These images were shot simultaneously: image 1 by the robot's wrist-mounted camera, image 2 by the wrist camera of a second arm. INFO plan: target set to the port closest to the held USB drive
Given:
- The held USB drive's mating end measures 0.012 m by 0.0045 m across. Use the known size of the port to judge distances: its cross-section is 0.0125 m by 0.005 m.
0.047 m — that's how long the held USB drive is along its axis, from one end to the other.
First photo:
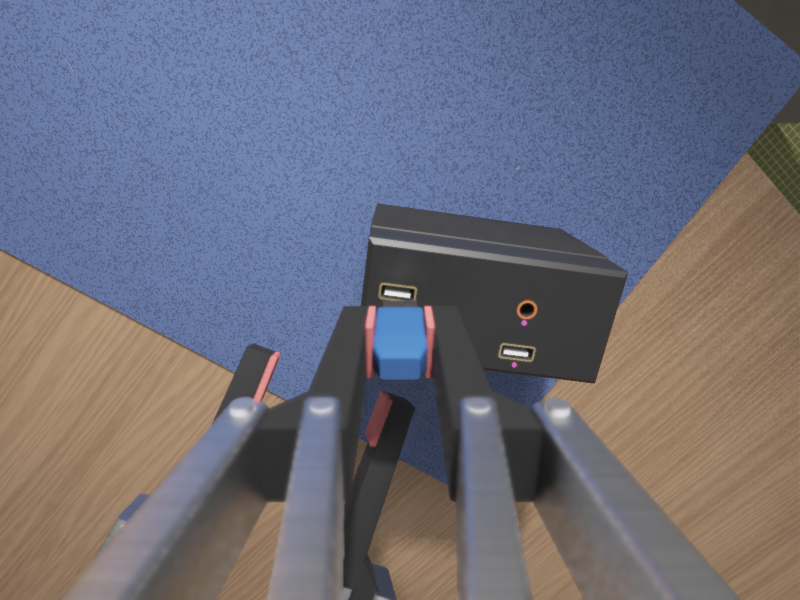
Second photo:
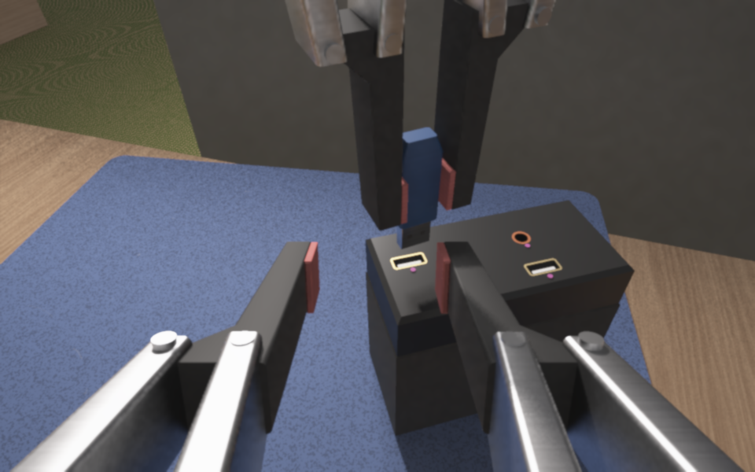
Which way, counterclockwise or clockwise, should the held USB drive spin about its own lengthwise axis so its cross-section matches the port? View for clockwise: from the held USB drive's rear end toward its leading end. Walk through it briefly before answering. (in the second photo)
Across its leading end, its midline runs from [398, 246] to [426, 237]
Matched to the port, that would run from [398, 244] to [427, 238]
So it's rolled about 8° counterclockwise
Answer: Clockwise
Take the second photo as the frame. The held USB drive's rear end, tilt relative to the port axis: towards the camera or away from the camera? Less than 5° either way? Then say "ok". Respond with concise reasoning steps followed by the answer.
Leading end at [412, 241]
30 mm back along its center line: [416, 178]
If it were straight, that would be at [415, 177]
The difference has a component of 0.8 px towards the camera
At about 1.69 px/mm, that's 0.8 / 1.69 = 0.5 mm
Its rear end leans asin(0.5 / 30) = 1° that way, so its leading end points away from the camera
Answer: ok
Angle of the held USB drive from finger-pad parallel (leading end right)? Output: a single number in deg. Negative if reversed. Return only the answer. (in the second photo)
0
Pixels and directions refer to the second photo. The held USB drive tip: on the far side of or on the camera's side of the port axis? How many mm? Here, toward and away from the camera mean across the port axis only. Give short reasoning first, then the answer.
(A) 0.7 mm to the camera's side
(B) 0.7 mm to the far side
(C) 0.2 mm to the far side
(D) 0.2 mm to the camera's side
The second photo: leading end at [412, 241], port at [408, 260]
The first photo: leading end at [400, 306], port at [397, 293]
Let g be the gap along the axis, d the offset away from the second photo's camera, and s the offset to the right in the second photo
s ≈ 1.3 mm
In the second photo it looks 7.4 mm out along the axis: 0.71 g + 0.7 d = 7.4
In the first photo it looks 4.6 mm out along the axis: 0.31 g - 0.85 d + 0.43 s = 4.6
Solving: g = 11.1 mm, d = -0.7 mm
Answer: A
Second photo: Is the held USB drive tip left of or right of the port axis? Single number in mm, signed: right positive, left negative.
1.3
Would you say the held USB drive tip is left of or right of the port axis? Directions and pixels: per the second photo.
Right
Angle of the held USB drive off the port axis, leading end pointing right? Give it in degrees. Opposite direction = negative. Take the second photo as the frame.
0
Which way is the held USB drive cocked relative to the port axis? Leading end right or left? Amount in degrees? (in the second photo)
0°
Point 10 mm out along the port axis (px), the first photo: [397, 301]
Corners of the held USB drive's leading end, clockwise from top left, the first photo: [383, 300], [417, 300], [416, 312], [383, 312]
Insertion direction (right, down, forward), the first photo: [0.00, -0.33, 0.95]
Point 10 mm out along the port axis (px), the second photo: [409, 242]
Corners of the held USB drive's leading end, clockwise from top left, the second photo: [396, 242], [424, 233], [429, 241], [401, 250]
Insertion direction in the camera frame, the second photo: [0.02, 0.74, 0.67]
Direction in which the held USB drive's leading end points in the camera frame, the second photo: [0.01, 0.73, 0.68]
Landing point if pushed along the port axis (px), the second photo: [412, 262]
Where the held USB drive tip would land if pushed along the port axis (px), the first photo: [400, 296]
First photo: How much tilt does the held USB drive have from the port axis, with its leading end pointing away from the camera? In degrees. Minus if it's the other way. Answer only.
-1
